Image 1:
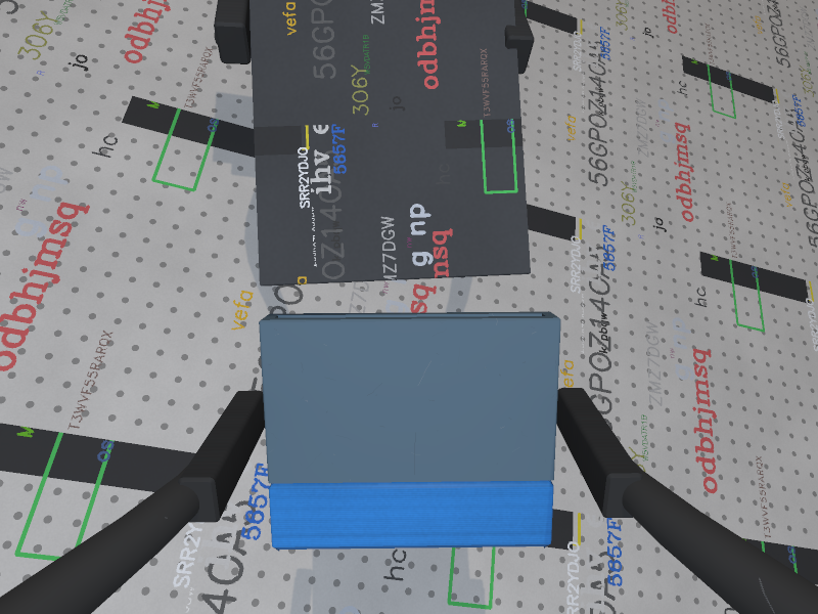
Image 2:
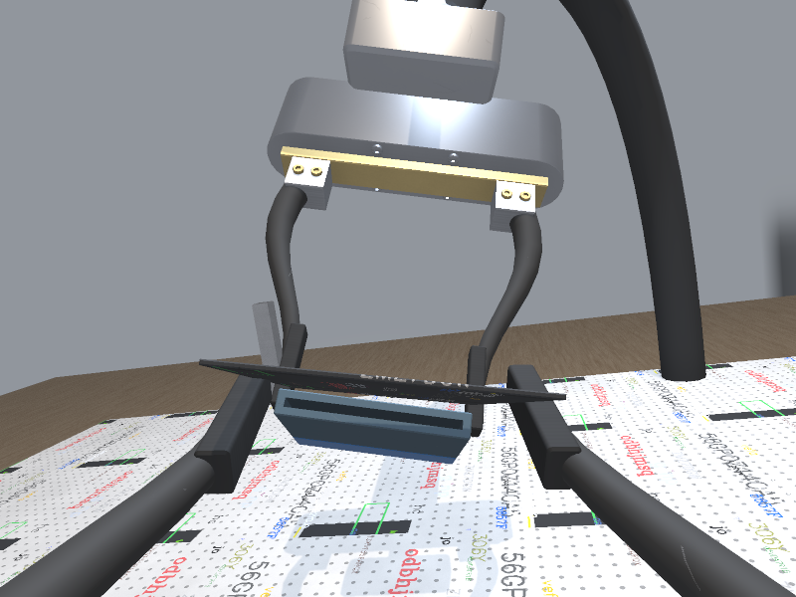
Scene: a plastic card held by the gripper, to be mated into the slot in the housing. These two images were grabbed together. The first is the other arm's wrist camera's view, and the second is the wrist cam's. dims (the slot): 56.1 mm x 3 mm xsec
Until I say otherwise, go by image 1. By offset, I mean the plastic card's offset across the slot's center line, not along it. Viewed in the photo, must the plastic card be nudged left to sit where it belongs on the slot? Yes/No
No
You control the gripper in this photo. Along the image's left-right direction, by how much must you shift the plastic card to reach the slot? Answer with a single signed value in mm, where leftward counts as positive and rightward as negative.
-2.7 mm
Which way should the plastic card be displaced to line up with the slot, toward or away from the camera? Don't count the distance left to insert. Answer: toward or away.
away
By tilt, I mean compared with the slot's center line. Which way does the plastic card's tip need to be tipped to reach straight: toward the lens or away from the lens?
Away from the lens, by 14°.
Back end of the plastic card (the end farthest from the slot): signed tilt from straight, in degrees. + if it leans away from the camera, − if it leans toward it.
14°
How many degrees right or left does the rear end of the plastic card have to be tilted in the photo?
2° right.
